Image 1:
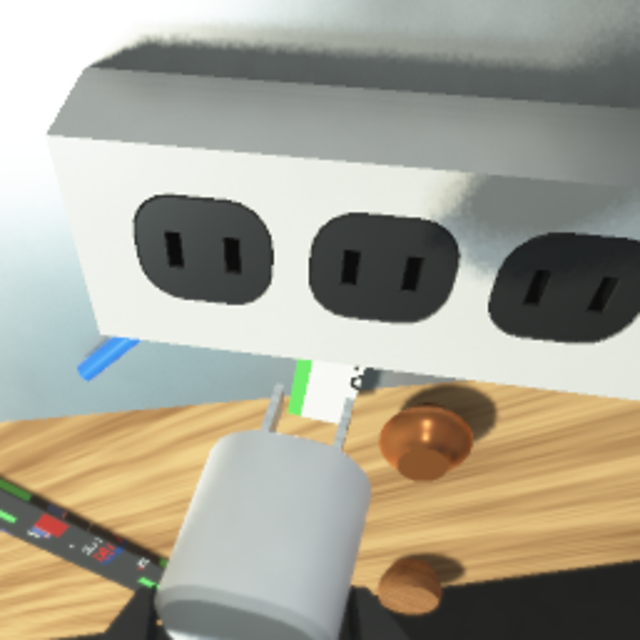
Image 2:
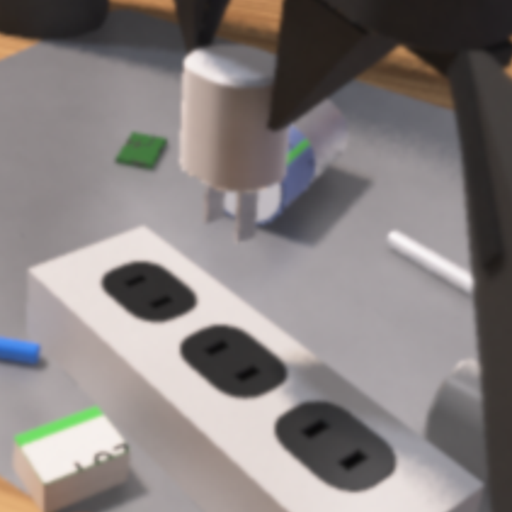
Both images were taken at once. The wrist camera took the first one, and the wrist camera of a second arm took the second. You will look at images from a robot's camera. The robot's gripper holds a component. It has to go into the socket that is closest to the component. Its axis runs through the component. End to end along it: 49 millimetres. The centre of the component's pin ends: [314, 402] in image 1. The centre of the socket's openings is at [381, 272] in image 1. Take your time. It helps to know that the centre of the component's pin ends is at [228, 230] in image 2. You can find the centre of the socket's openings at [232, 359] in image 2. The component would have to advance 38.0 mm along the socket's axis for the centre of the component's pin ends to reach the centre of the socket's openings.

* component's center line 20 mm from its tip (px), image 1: [287, 489]
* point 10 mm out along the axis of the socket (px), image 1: [376, 305]
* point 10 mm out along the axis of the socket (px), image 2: [236, 331]
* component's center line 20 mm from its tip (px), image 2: [232, 163]
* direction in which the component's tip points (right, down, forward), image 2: [-0.01, 0.93, 0.36]
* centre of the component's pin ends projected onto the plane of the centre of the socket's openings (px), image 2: [215, 342]
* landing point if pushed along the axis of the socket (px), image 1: [341, 264]
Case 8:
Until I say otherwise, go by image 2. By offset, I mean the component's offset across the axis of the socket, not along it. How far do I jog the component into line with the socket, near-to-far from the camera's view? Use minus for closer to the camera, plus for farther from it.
-6.3 mm
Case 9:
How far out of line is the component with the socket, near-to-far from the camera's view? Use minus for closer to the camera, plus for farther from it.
+6.3 mm
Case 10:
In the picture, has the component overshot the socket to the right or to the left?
It has overshot to the left.
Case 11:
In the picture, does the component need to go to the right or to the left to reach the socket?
It needs to go to the right.
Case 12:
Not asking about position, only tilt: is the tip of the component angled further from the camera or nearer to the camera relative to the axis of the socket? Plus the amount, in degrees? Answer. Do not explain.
3° nearer
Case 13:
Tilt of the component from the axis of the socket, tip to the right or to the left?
right
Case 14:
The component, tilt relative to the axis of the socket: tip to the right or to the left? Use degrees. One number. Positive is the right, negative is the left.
+3
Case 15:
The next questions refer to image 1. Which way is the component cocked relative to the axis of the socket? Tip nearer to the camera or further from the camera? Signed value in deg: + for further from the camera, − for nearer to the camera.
0
